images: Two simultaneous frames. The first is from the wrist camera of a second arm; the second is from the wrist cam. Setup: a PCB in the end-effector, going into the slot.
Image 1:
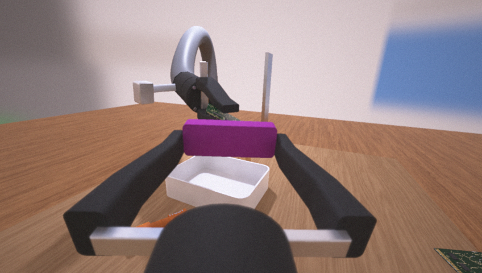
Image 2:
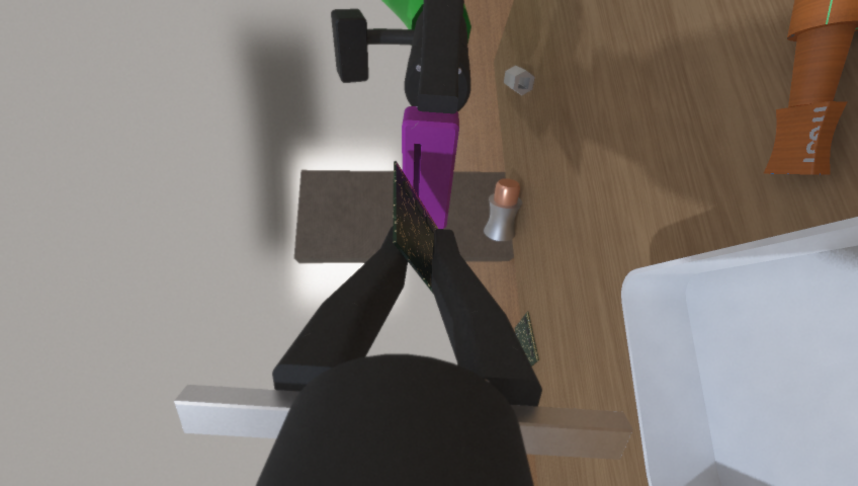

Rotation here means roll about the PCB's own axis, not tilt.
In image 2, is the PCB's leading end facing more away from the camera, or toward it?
Away
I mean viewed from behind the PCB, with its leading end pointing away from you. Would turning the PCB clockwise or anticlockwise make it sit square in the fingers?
Clockwise
